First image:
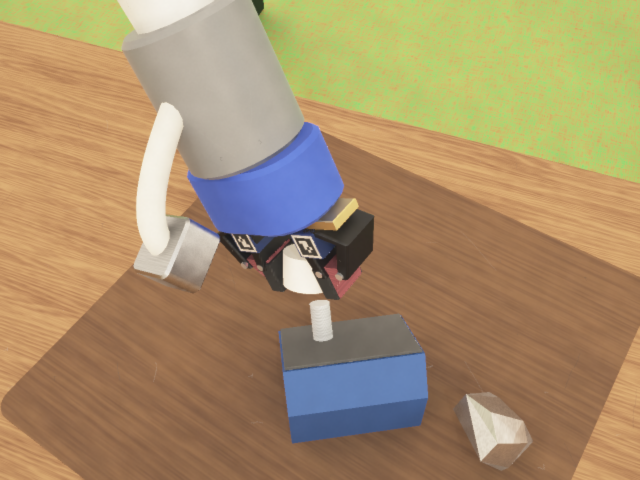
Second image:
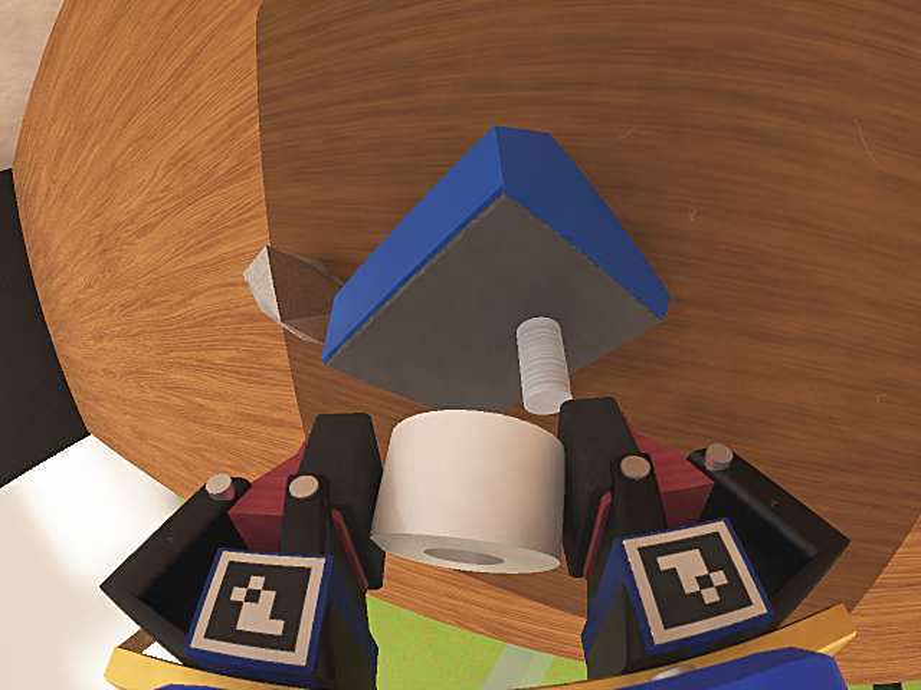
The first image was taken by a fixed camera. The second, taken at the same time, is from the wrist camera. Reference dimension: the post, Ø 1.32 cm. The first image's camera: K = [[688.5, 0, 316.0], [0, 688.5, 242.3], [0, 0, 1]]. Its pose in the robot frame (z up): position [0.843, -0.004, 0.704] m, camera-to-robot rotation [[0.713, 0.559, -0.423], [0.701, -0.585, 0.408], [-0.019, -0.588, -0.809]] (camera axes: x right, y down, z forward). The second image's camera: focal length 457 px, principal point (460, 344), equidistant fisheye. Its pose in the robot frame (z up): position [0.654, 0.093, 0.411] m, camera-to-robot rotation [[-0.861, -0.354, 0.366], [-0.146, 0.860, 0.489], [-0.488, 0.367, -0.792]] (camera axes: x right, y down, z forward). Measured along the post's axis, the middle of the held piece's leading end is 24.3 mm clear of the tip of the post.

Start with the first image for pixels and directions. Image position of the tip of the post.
(319, 303)

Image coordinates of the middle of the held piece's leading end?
(310, 283)

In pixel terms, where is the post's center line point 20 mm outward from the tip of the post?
(316, 274)

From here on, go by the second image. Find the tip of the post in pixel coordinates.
(548, 403)

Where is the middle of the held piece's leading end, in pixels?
(478, 450)

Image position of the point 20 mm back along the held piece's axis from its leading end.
(464, 552)

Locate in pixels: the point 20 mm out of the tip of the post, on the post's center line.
(556, 472)

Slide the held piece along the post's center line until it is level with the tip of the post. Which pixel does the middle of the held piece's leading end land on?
(474, 348)

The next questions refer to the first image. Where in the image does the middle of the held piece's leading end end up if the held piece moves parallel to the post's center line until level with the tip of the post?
(314, 320)

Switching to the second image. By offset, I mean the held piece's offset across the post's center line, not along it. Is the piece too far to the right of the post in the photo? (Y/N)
N

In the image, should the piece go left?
No

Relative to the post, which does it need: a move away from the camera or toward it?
away

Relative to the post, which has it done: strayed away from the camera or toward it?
toward

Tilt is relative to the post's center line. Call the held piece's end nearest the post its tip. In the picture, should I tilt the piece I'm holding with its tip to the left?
Yes

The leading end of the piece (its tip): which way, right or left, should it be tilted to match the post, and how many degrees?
Left, 8°
